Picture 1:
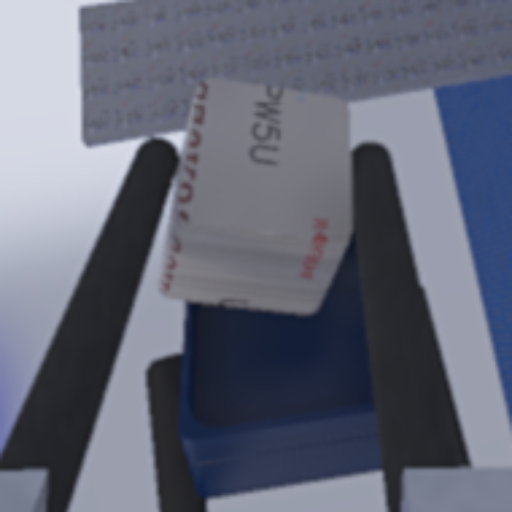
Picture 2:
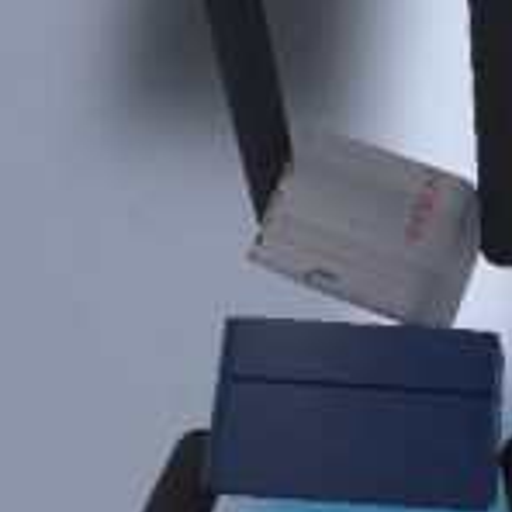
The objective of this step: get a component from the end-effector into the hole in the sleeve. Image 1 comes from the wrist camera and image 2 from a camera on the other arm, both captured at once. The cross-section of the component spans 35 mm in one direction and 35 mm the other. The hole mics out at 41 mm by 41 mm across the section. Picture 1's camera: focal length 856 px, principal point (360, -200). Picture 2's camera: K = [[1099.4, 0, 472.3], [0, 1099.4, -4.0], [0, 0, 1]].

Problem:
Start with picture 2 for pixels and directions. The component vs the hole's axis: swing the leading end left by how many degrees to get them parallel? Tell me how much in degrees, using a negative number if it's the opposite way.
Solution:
-17

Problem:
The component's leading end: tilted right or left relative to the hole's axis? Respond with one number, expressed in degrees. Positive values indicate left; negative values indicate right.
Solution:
+17

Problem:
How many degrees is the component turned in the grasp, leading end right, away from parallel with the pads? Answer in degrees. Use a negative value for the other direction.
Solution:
-11

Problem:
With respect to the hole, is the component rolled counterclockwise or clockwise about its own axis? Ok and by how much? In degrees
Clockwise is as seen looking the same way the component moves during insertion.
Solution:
Clockwise, 5°

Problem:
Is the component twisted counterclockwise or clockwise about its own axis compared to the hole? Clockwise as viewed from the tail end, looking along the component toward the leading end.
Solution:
Clockwise

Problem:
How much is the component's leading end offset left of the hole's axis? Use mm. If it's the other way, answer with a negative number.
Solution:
+5

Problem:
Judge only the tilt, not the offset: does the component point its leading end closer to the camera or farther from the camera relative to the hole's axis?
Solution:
Farther

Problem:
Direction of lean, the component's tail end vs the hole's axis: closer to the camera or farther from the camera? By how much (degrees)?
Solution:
Closer, 5°

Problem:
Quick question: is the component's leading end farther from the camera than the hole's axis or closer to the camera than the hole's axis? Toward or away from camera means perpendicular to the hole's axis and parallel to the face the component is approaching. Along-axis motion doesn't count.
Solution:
Farther

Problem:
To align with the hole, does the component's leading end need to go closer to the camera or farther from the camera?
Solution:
Closer
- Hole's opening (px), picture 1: (286, 310)
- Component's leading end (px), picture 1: (246, 228)
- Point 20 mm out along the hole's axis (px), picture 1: (278, 255)
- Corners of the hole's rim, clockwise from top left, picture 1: (195, 235), (368, 211), (395, 399), (185, 432)
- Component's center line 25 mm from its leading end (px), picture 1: (269, 158)
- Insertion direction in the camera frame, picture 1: [0.04, 0.86, 0.50]
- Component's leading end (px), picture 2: (351, 301)
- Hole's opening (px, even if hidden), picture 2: (376, 338)
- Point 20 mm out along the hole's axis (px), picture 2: (387, 224)
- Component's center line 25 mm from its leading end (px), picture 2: (400, 179)
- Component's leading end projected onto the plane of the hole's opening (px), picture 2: (346, 345)
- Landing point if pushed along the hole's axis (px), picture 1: (249, 249)

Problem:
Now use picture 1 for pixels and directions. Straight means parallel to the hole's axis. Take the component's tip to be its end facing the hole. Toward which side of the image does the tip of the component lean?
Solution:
Left

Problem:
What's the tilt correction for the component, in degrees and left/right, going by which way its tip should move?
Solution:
17° right

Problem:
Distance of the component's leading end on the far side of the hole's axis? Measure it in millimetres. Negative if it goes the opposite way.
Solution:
+16

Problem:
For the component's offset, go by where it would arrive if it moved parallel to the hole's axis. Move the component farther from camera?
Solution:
No
